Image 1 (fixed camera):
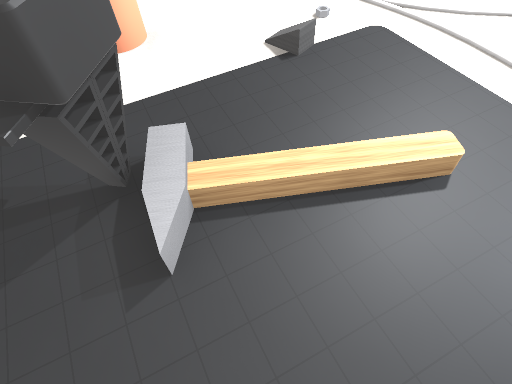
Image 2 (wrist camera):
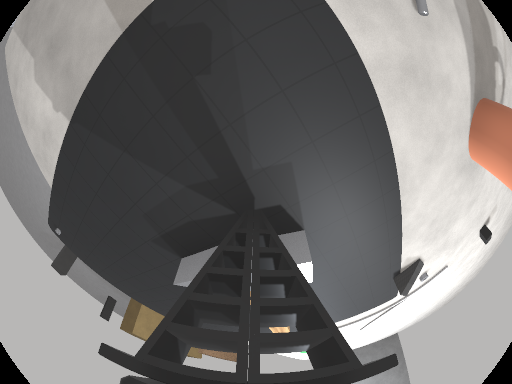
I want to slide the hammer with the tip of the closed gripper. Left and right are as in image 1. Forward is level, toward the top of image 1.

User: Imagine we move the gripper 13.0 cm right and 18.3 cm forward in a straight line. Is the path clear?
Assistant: No.
